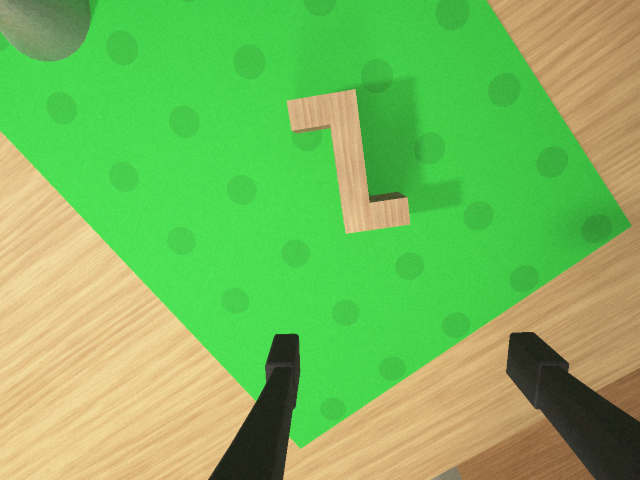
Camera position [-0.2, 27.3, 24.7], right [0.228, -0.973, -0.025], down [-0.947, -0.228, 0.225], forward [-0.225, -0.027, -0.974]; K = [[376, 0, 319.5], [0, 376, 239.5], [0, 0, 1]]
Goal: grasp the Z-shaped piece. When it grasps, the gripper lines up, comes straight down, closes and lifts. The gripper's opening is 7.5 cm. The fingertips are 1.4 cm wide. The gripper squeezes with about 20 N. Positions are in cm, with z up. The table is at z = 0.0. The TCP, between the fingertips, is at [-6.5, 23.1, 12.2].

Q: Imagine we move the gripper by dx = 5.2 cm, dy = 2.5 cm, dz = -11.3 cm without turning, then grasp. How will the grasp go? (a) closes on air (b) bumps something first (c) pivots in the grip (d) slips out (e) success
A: e
